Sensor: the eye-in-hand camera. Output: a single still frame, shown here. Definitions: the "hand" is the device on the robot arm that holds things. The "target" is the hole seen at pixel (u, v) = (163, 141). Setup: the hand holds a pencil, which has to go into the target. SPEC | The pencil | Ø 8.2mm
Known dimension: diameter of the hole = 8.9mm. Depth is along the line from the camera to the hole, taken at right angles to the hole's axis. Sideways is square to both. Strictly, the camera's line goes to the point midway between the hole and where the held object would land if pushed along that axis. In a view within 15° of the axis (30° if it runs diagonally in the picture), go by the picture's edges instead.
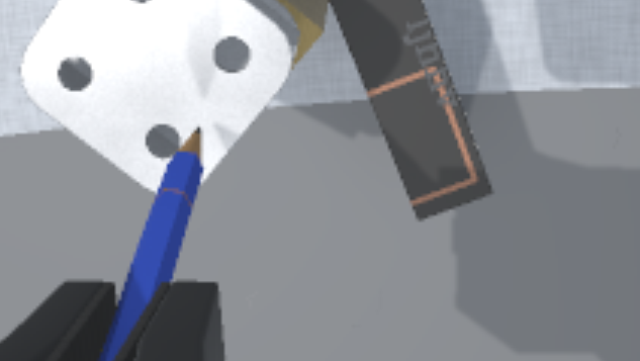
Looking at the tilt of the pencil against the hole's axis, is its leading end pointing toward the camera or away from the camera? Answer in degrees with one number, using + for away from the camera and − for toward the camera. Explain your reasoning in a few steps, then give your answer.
If it were straight, the pencil would be seen about 18° from end-on
It's seen about 29° from end-on
Its back end leans 29 - 18 = 11° away from the camera, so its leading end points toward the camera
Answer: -11
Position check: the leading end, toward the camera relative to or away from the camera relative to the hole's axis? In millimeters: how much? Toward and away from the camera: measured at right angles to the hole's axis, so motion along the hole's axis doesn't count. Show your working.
Leading end at (199,127), hole at (163,141)
Gap along the axis ≈ 7.6 mm
Pushed straight in, it lands at (203,119)
Its miss has a component of 39.7 px toward the camera
Scale that way ≈ 3.91 px/mm
Offset = 39.7 / 3.91 = 10.2 mm
Answer: toward, 10.2 mm
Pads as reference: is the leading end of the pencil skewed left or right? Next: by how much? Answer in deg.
left, 3°
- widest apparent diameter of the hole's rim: 36 px
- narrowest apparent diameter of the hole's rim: 34 px
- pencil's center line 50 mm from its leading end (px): (158,249)
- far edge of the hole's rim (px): (154,155)
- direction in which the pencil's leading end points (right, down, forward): [-0.03, -0.61, 0.79]
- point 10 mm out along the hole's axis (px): (155,153)
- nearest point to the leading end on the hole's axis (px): (157,150)
